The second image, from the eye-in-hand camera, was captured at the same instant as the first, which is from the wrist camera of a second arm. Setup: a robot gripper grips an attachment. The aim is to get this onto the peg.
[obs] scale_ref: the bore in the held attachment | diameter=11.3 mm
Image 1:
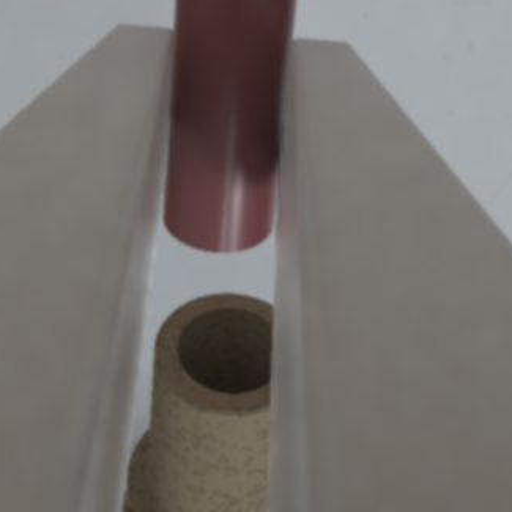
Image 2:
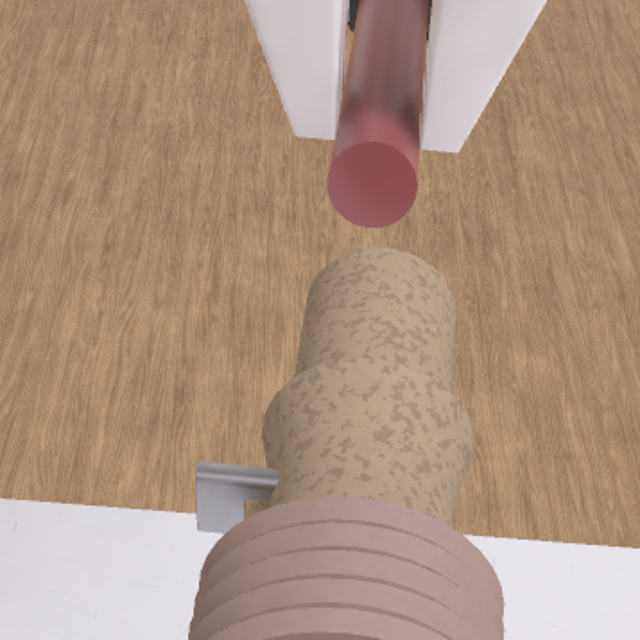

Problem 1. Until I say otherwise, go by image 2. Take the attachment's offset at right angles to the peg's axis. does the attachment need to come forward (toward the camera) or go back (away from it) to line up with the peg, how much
forward, 5 mm
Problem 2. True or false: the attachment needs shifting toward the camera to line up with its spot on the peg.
True
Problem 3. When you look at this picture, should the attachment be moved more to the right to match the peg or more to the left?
left
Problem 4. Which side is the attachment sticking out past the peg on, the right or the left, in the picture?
right
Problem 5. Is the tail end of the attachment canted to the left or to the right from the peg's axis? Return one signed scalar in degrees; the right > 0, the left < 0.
0
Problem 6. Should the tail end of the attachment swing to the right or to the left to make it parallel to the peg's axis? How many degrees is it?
0°
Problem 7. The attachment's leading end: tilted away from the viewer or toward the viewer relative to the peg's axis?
Toward
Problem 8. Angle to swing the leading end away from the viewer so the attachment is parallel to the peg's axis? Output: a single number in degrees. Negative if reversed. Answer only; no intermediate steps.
7
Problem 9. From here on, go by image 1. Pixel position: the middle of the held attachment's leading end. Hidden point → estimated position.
[231, 349]
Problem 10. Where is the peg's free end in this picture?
[218, 217]
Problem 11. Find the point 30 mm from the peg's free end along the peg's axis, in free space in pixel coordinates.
[199, 455]
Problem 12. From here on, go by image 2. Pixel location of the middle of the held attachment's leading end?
[381, 310]
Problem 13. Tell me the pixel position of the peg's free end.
[372, 185]
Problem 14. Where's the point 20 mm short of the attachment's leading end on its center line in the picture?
[368, 435]
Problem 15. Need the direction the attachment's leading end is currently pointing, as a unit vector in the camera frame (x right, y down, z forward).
[0.07, -0.76, 0.65]
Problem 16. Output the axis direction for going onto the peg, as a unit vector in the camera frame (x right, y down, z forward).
[0.05, -0.68, 0.73]
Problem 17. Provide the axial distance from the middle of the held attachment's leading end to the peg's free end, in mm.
20
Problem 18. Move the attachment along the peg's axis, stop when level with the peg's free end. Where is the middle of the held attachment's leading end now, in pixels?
[389, 225]
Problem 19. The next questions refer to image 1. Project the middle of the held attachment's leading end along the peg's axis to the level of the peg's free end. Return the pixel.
[245, 190]
